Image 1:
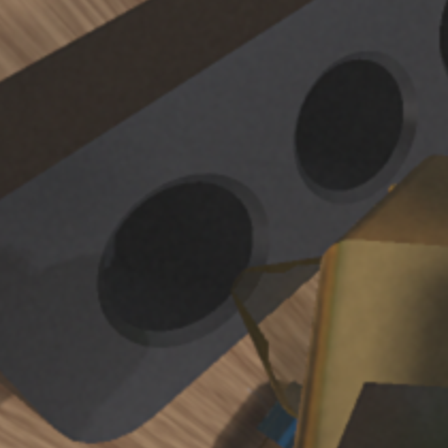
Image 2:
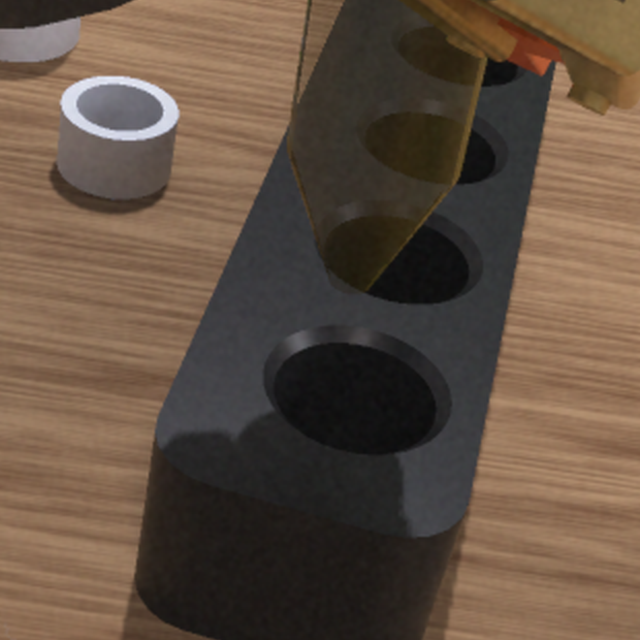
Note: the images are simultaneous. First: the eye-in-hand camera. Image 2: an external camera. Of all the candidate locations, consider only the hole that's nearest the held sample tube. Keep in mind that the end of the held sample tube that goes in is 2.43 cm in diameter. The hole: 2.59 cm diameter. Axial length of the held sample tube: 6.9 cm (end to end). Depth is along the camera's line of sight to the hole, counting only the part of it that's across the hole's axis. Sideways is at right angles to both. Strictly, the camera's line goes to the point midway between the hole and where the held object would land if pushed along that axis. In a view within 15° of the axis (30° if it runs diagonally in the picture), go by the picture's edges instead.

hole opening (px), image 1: (191, 261)
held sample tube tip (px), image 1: (250, 286)
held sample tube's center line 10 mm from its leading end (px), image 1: (293, 308)
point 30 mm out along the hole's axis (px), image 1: (310, 328)
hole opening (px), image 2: (357, 387)
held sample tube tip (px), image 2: (349, 281)
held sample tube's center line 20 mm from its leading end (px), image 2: (371, 166)
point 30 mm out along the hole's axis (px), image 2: (396, 232)
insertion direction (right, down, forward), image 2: [-0.14, 0.74, 0.65]
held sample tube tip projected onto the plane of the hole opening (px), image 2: (326, 382)
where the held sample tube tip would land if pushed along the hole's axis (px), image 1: (173, 243)
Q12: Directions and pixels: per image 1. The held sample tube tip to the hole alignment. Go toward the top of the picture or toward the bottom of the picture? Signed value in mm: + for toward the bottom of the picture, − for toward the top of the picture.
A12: +1.0
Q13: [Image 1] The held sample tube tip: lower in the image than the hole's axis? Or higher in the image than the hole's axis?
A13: higher
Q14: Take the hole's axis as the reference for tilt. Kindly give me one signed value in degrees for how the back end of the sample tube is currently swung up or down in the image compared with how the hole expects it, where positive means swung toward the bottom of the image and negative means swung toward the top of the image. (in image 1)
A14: -2°
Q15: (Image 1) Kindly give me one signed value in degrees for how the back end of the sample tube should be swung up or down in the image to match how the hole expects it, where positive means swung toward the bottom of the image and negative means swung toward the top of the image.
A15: +2°
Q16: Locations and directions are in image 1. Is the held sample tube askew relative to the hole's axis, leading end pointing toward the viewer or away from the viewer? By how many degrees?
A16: 2° away
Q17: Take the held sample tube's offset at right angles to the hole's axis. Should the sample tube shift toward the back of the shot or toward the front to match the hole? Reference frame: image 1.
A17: Toward the back
